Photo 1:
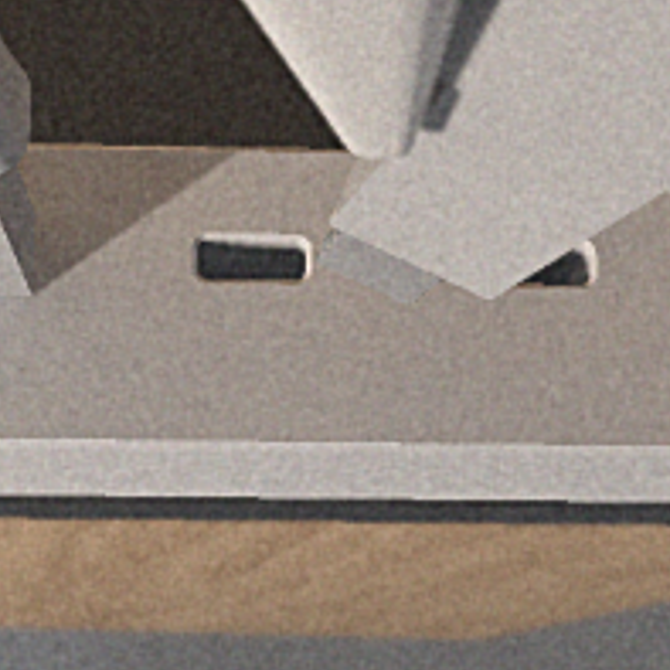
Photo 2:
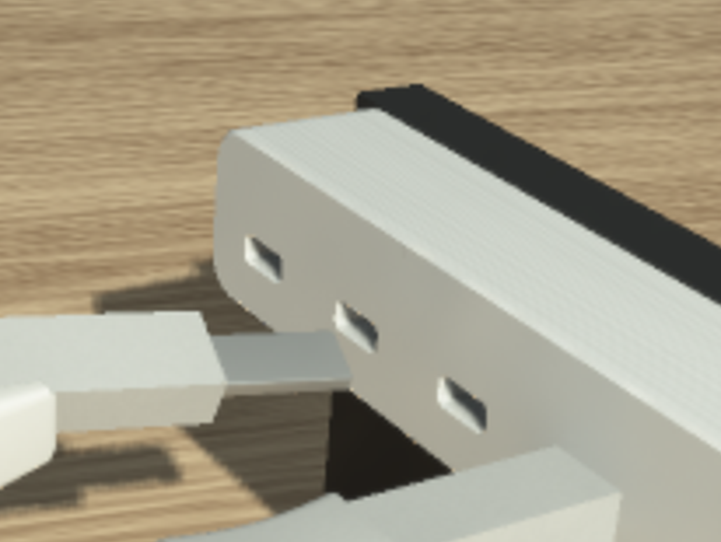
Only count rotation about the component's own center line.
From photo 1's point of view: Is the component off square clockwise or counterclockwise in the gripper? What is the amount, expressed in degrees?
Clockwise, 23°
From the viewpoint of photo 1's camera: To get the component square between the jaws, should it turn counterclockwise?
Yes
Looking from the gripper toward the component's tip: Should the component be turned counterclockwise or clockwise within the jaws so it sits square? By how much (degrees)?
Counterclockwise, 23°
